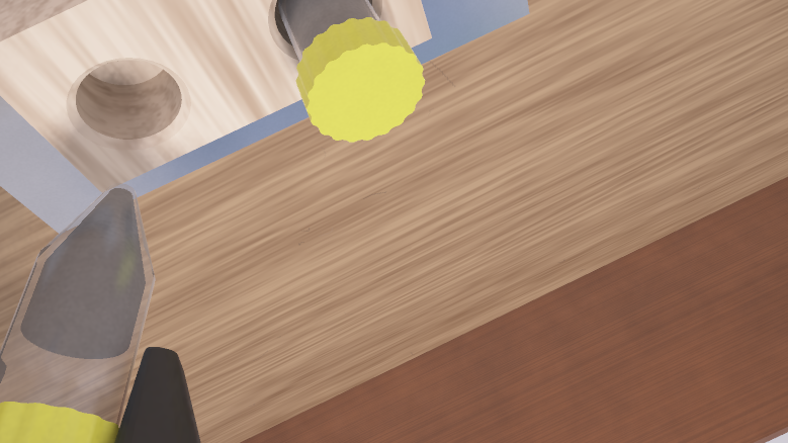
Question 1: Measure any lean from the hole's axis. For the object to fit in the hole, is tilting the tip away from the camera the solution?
Yes
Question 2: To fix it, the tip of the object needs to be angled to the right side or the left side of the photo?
It needs to be angled to the left side.
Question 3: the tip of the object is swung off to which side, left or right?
right
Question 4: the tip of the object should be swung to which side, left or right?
left
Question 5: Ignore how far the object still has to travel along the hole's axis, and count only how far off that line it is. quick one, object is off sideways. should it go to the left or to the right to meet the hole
to the right
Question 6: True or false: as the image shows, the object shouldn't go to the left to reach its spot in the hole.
True
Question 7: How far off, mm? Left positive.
3 mm
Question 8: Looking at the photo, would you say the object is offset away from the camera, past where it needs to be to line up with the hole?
No
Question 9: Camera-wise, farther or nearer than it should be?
Nearer
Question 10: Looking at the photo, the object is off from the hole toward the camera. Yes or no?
Yes
